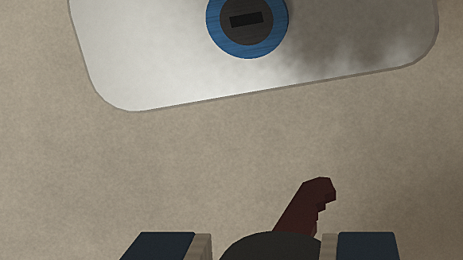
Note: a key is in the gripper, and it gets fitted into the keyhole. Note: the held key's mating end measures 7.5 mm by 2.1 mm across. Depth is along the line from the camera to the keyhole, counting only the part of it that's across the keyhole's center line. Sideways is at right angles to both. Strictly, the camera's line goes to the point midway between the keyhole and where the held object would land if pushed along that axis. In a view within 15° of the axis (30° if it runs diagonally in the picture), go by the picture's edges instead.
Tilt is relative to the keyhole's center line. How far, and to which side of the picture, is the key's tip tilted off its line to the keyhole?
10° to the right
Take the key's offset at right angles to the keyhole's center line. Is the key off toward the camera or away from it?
away
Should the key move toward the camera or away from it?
toward
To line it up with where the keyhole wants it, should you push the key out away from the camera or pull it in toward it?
Pull in
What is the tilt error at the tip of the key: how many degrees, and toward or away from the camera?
6° toward the camera
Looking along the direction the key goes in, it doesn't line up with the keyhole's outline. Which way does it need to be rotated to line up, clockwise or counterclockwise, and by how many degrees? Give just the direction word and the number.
counterclockwise 10
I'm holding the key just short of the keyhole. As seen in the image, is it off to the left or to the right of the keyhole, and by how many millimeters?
To the right, 30.1 mm
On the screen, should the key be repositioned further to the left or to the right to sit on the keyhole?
It should be repositioned further to the left.
